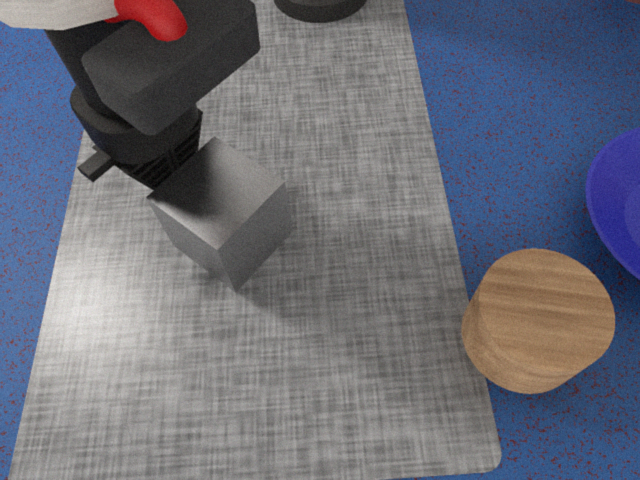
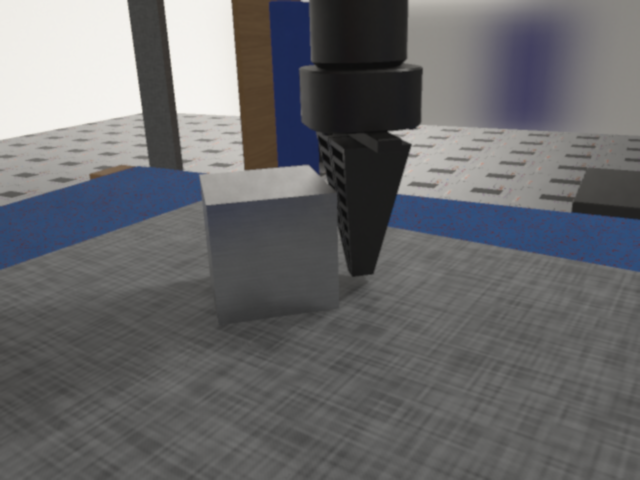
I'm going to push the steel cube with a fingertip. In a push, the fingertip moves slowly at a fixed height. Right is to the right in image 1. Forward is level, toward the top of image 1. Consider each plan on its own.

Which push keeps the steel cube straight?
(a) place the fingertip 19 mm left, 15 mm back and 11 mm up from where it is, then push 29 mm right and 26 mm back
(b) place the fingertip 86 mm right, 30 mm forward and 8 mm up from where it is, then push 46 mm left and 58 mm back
(b)
